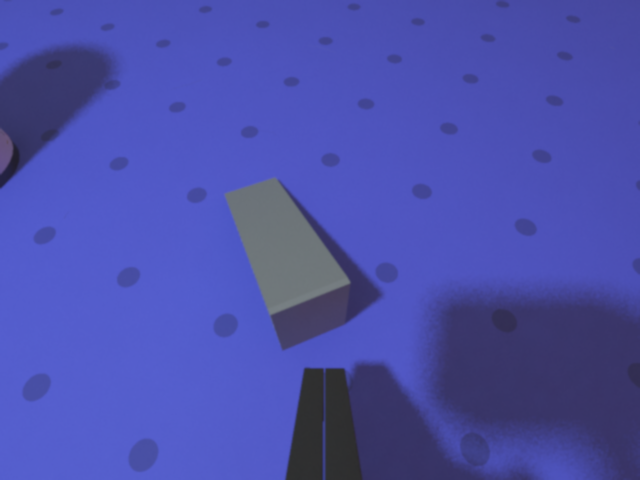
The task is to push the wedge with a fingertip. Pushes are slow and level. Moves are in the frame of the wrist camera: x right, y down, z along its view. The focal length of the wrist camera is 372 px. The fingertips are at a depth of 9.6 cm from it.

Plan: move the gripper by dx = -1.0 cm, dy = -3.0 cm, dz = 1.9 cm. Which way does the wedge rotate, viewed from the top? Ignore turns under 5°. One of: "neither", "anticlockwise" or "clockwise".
neither

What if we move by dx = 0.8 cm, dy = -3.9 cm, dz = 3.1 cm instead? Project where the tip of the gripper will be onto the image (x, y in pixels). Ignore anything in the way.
(345, 249)

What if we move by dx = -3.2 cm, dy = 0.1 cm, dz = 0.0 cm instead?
(199, 409)

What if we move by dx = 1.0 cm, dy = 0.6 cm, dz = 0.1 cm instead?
(361, 427)

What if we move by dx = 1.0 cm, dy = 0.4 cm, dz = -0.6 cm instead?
(364, 431)

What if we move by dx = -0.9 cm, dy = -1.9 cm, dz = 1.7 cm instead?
(293, 316)
